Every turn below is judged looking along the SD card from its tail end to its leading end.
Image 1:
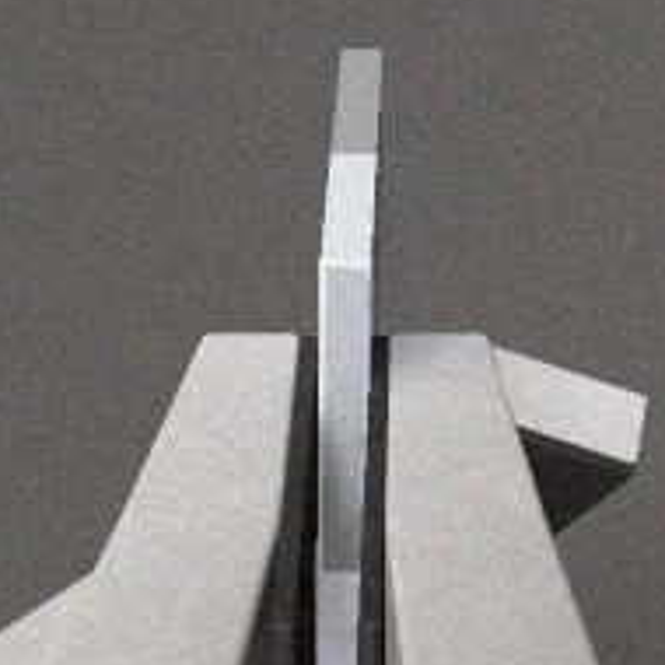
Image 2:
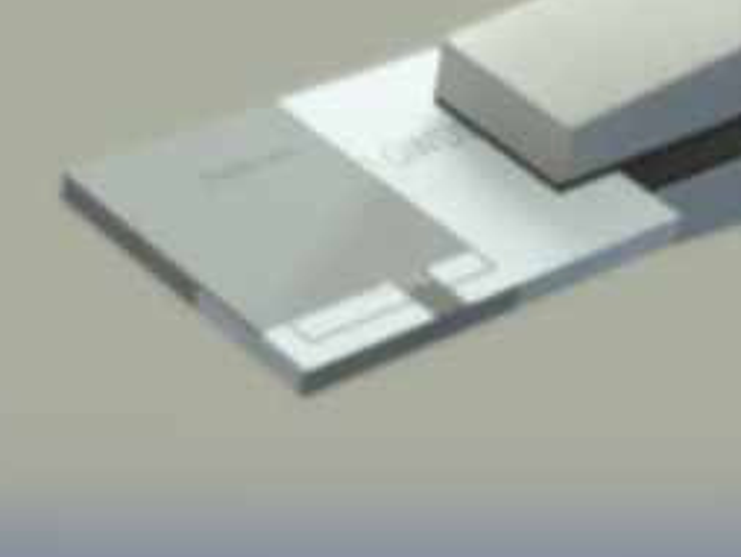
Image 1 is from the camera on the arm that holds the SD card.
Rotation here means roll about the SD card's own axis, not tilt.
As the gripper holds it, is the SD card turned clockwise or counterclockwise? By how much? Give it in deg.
Clockwise, 1°

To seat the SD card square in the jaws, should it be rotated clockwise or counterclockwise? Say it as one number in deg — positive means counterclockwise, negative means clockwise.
1
